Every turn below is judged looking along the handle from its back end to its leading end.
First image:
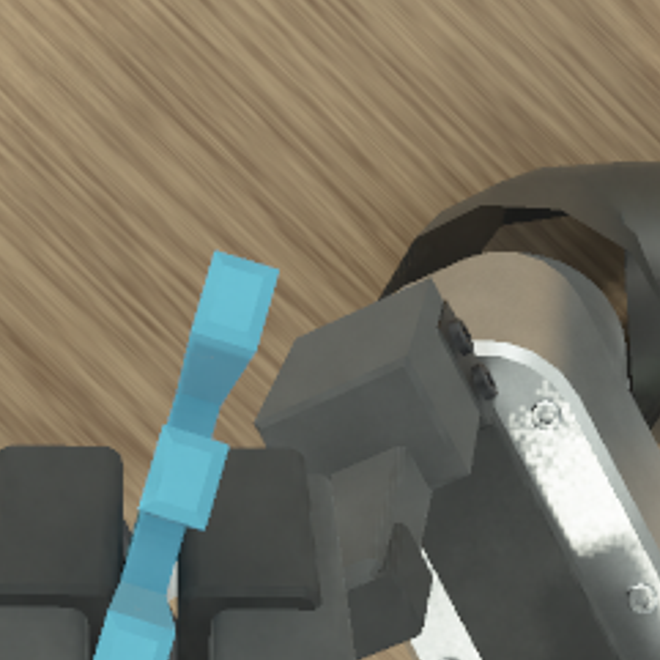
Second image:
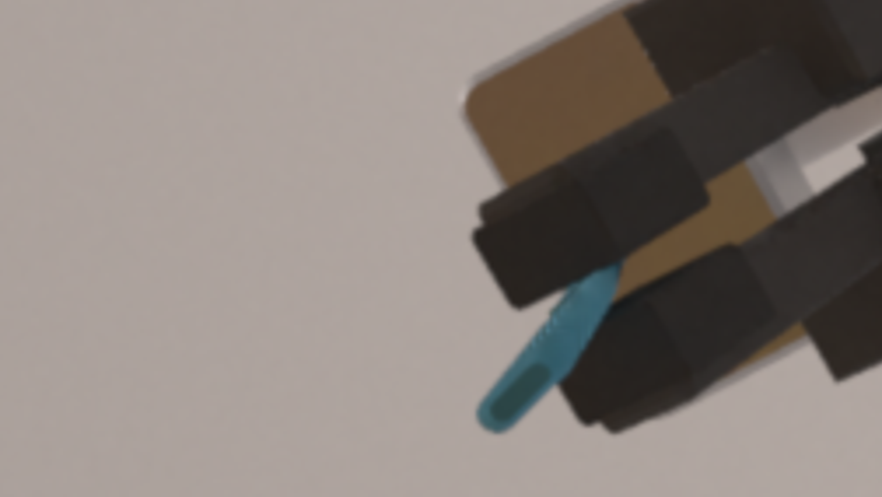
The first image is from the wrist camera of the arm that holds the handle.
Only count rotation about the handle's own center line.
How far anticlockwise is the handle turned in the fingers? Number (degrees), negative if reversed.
-17
